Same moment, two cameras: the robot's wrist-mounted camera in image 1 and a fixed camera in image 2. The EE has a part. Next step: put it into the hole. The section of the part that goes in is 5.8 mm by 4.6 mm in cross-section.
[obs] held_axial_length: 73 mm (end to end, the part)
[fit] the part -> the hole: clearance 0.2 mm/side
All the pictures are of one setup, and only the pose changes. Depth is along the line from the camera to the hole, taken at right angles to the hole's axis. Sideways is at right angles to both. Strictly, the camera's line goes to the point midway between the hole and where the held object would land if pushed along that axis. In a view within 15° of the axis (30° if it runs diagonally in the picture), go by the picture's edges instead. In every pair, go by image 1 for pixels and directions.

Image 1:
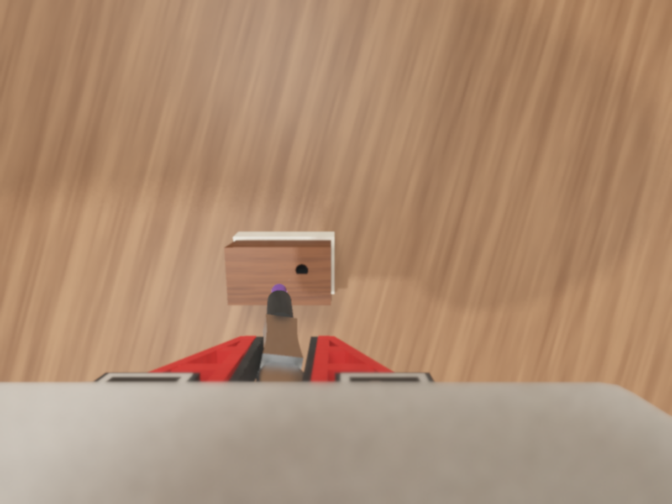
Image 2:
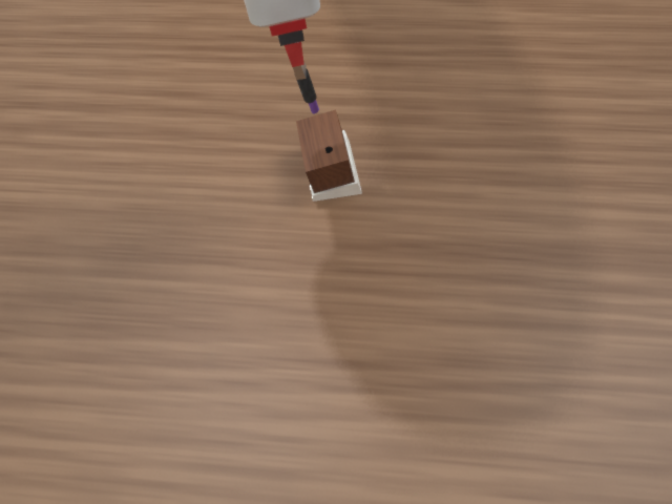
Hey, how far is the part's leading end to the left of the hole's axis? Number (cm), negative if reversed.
+0.56

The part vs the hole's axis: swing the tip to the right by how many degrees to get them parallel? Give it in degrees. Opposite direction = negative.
+8
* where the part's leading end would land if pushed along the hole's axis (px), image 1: (288, 271)
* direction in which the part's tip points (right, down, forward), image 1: [-0.16, -0.20, 0.97]

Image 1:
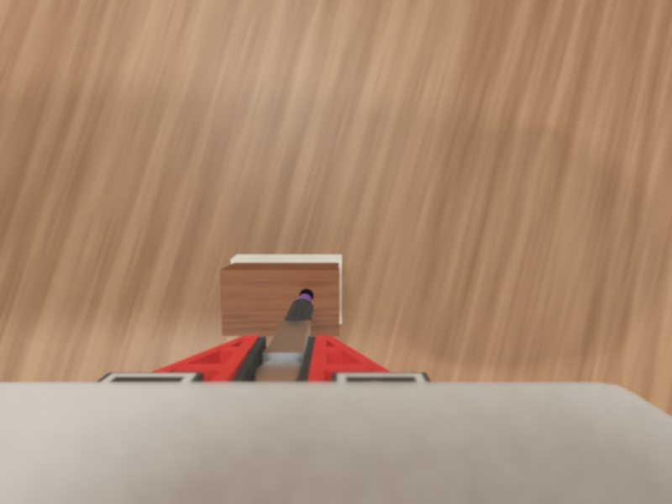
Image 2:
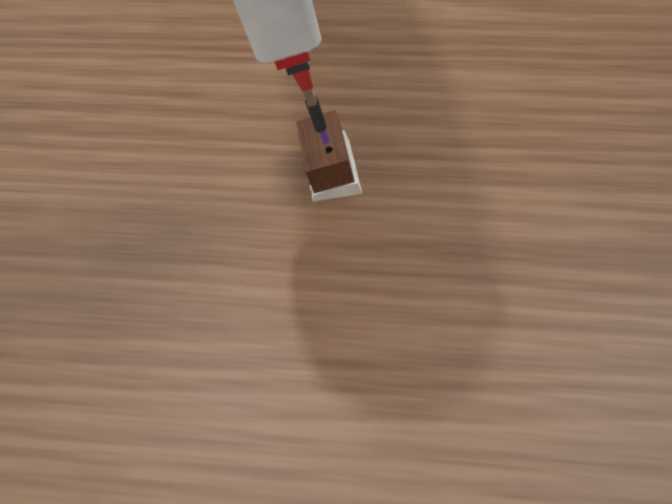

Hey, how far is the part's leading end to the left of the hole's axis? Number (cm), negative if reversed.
0.00

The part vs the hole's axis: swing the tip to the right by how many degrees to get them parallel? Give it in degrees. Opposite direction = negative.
0
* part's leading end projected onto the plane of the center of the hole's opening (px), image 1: (306, 295)
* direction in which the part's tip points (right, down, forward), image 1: [0.00, -0.12, 0.99]

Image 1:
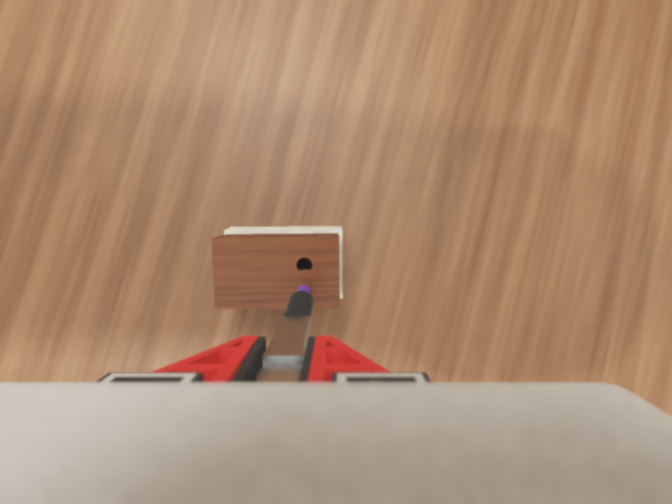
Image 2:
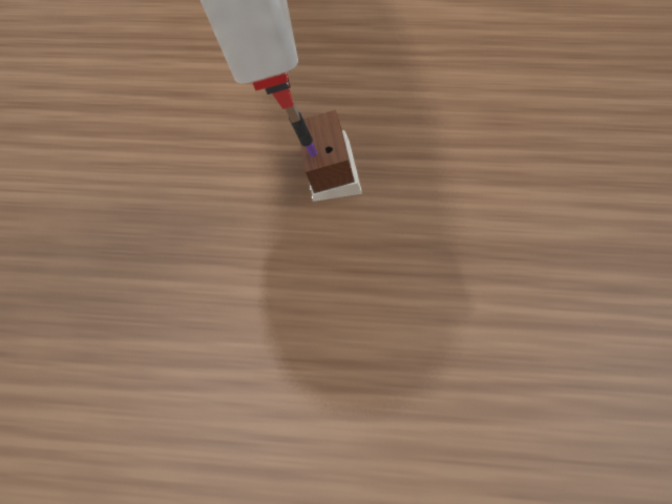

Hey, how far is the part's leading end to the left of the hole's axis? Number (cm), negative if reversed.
+0.01

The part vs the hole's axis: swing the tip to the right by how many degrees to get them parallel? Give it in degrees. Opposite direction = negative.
0
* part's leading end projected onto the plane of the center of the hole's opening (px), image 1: (304, 291)
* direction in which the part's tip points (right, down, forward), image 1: [0.00, -0.19, 0.98]

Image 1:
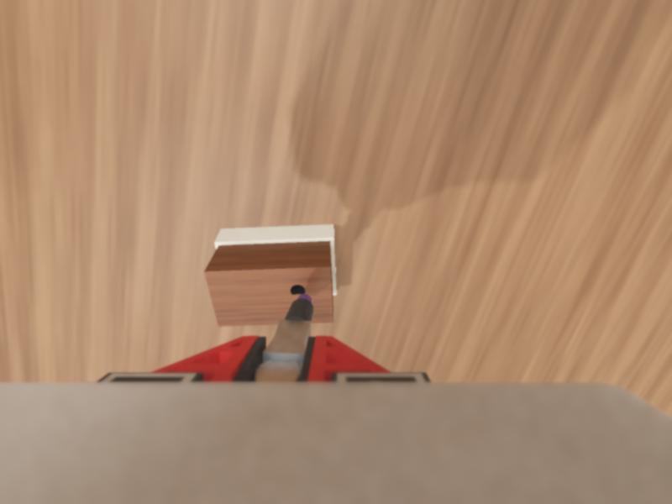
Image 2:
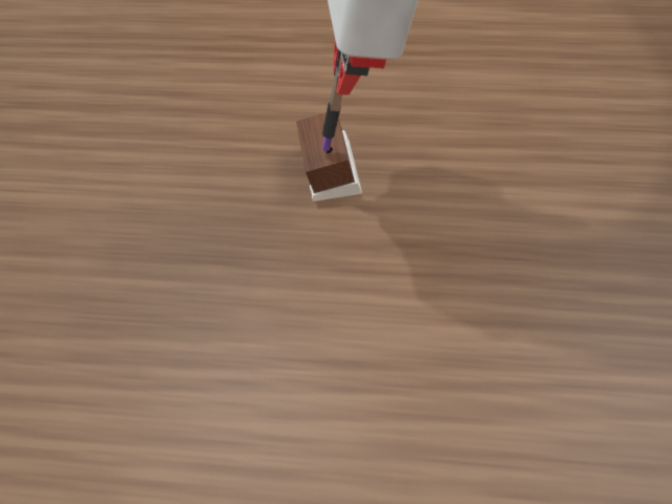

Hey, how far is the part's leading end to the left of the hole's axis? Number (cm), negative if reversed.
-0.32

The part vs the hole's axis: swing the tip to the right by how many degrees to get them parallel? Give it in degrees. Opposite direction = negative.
-4
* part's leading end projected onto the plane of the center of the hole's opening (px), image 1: (305, 293)
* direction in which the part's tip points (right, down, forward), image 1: [0.00, -0.12, 0.99]

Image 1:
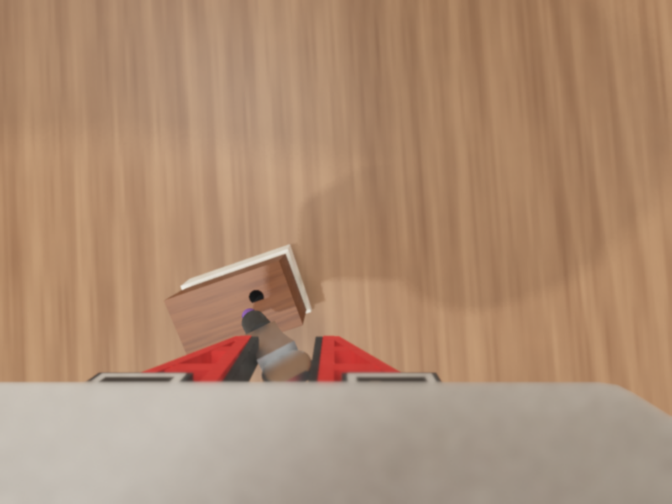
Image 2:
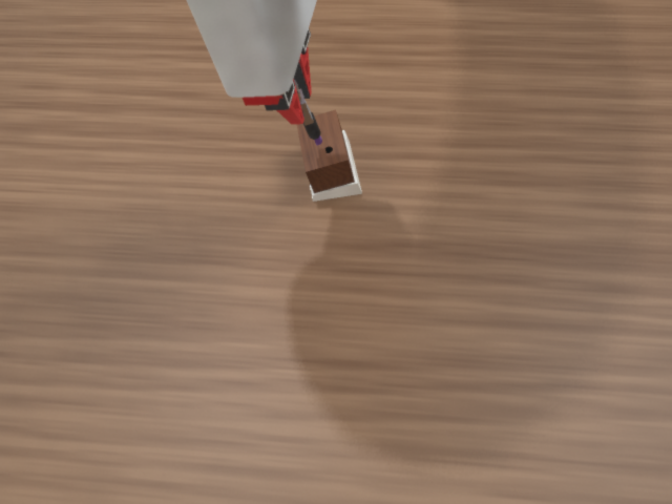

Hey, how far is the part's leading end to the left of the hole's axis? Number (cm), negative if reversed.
+0.13

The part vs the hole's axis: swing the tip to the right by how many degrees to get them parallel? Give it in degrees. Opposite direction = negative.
+20
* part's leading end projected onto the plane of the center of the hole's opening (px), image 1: (253, 310)
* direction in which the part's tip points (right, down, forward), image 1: [-0.35, -0.02, 0.94]
